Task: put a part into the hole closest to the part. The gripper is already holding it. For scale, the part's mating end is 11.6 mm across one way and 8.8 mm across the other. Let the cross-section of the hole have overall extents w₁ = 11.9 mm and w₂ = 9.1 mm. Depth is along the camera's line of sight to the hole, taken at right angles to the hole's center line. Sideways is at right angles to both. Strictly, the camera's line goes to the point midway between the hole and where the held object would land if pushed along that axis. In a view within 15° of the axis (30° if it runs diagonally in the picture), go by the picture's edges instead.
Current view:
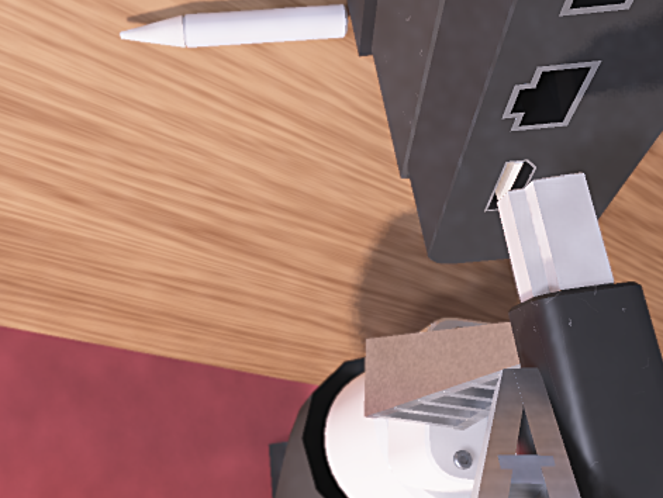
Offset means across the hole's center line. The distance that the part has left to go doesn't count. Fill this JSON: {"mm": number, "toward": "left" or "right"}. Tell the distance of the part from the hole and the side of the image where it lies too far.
{"mm": 6, "toward": "left"}

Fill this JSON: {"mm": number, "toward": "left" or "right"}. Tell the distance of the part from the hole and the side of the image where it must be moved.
{"mm": 6, "toward": "right"}

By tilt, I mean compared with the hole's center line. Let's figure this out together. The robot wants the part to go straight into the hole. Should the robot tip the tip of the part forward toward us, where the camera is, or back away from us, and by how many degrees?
Back away from us, 16 degrees.

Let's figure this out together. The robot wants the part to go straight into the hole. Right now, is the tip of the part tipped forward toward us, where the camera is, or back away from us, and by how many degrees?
Forward toward us, 16 degrees.

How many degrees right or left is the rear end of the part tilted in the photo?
5° left.

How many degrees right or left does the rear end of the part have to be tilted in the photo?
5° right.

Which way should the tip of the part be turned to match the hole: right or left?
Left
